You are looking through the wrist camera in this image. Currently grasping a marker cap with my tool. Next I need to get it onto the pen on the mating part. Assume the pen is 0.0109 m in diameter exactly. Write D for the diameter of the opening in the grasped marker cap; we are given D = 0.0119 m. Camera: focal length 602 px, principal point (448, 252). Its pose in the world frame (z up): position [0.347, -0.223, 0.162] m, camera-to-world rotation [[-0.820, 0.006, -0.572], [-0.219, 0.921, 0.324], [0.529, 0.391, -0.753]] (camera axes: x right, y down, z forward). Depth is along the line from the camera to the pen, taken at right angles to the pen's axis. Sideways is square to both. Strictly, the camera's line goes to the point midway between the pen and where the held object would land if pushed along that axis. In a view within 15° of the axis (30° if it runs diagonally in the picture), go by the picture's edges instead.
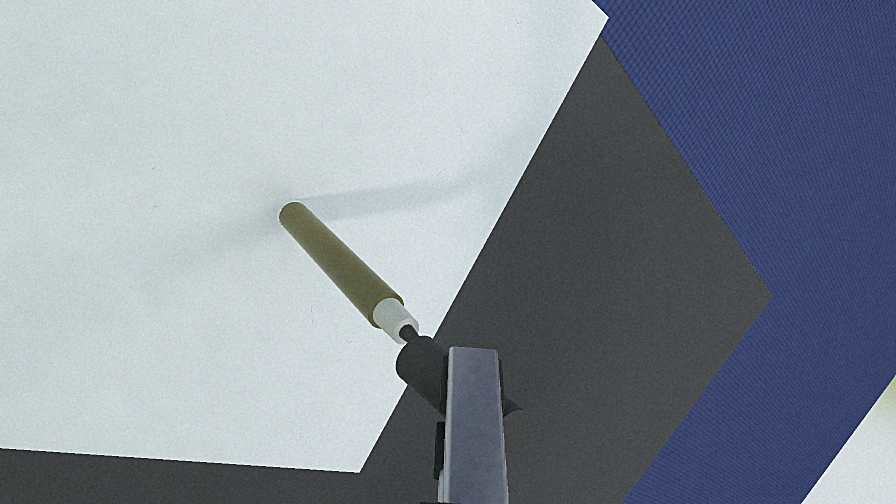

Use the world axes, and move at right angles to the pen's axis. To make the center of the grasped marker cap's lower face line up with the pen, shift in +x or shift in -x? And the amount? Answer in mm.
8.7 mm -x
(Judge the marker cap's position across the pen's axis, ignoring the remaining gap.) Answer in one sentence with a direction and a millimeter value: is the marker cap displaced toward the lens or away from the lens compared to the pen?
It is displaced 8.7 mm toward the lens.
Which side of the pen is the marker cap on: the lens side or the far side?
the lens side
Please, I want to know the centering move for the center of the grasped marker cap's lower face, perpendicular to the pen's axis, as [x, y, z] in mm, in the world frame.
[-8.7, 3.4, 0.0]
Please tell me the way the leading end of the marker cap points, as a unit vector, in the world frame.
[0.08, 0.04, -1.00]
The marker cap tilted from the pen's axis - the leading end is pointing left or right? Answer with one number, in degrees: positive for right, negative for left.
-5
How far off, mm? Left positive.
3.3 mm
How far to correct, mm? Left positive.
-3.3 mm
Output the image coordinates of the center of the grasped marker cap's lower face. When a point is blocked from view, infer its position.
(416, 357)
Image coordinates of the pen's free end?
(420, 345)
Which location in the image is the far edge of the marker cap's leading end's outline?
(427, 369)
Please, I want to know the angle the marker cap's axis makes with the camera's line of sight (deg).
48
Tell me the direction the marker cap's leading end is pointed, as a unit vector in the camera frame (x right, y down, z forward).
[-0.60, -0.35, 0.72]
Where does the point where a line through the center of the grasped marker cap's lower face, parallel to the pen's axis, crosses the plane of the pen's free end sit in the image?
(398, 338)
